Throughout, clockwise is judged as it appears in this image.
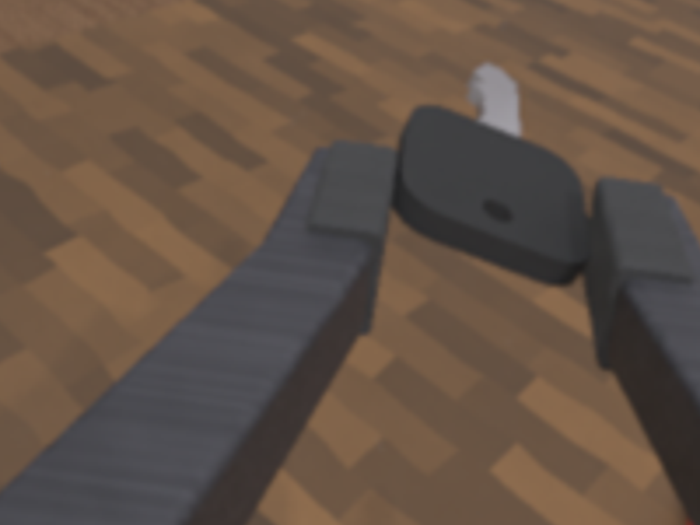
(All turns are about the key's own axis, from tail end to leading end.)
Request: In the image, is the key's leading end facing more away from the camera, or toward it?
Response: Away

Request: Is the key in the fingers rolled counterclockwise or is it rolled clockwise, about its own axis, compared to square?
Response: Clockwise
